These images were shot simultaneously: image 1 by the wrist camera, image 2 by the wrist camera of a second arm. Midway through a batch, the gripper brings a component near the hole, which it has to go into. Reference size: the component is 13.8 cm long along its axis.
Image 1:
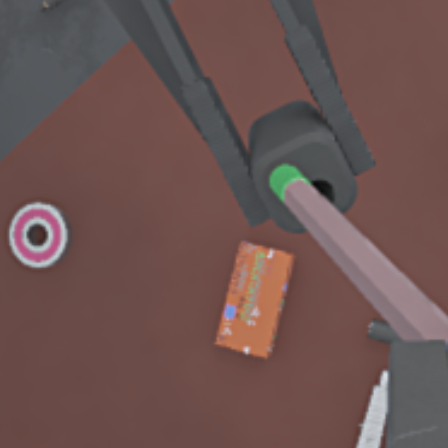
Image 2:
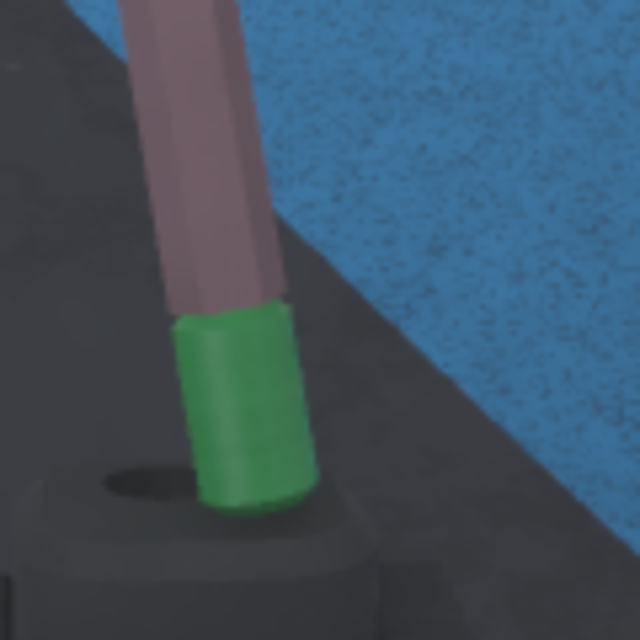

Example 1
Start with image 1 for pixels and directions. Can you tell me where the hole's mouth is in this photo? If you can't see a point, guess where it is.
[319, 195]
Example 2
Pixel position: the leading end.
[283, 178]
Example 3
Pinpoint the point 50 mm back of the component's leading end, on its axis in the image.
[346, 245]
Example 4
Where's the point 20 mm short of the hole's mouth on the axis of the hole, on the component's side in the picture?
[328, 221]
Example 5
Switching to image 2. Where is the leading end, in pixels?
[261, 503]
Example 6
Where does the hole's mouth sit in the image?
[163, 482]
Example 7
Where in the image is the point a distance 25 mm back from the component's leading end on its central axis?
[200, 137]
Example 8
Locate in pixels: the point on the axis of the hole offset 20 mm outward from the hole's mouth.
[164, 204]
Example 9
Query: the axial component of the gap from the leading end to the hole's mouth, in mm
1 mm
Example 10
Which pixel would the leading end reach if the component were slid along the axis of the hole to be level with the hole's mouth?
[261, 515]
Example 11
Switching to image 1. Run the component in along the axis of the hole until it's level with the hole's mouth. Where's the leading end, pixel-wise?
[283, 177]
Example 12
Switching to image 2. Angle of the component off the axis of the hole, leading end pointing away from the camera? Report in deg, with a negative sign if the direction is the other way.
-3
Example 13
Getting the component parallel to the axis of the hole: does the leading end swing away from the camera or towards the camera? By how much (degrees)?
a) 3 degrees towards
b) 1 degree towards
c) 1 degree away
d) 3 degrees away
d
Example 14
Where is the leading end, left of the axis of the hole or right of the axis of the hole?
Right
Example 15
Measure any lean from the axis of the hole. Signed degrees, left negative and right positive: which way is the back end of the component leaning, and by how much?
-9°
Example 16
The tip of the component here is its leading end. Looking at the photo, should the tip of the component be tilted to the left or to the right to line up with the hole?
To the left.
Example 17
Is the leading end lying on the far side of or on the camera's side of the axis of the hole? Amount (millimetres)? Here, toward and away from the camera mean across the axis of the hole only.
Camera's side, 8 mm
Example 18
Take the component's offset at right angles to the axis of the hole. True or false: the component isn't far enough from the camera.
True
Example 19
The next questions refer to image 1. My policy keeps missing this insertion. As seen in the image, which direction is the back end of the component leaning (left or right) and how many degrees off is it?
Right, 10 degrees
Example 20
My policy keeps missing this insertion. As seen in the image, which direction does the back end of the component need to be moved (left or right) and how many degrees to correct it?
Left, 10 degrees
